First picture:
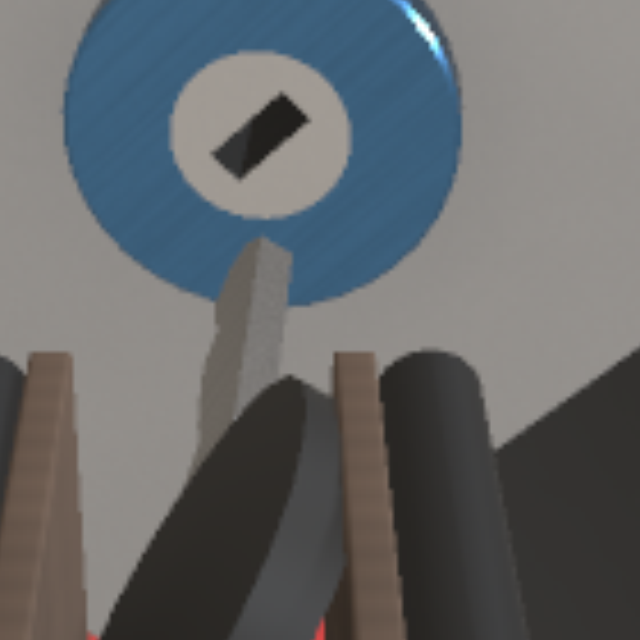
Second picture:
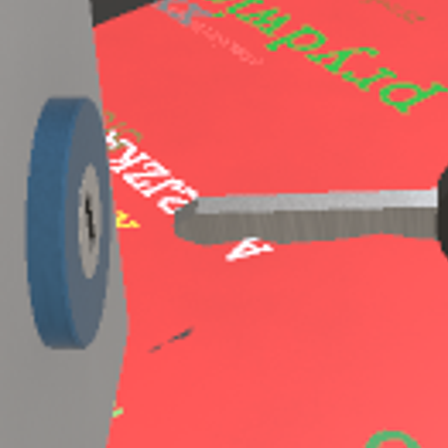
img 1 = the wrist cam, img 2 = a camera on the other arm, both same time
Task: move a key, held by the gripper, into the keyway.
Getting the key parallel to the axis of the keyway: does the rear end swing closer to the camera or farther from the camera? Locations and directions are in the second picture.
Farther
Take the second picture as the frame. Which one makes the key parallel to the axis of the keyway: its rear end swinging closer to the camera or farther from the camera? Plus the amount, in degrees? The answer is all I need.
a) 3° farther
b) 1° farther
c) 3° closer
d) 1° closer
a
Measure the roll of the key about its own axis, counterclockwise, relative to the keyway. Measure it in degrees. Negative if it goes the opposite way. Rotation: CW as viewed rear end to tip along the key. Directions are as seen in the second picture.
15
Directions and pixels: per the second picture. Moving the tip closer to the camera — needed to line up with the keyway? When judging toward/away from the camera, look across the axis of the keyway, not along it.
Yes
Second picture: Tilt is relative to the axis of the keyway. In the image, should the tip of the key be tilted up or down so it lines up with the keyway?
up
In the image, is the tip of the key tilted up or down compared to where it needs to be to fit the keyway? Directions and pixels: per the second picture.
down
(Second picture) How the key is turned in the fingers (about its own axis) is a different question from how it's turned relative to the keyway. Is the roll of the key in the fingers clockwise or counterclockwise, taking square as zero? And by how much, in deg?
31° clockwise
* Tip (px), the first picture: (254, 263)
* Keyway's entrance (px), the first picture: (260, 137)
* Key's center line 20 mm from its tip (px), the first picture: (231, 410)
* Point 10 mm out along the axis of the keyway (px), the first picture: (246, 202)
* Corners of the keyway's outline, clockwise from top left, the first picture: (210, 154), (282, 91), (310, 119), (239, 181)
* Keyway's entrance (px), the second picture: (89, 221)
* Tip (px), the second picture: (175, 223)
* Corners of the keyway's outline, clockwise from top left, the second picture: (88, 188), (95, 238), (91, 254), (84, 203)
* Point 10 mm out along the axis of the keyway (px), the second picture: (180, 221)
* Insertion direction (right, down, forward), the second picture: [-0.99, 0.01, 0.11]
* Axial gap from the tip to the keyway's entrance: 8.8 mm
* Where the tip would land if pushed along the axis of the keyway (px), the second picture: (98, 223)
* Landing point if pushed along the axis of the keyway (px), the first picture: (265, 203)
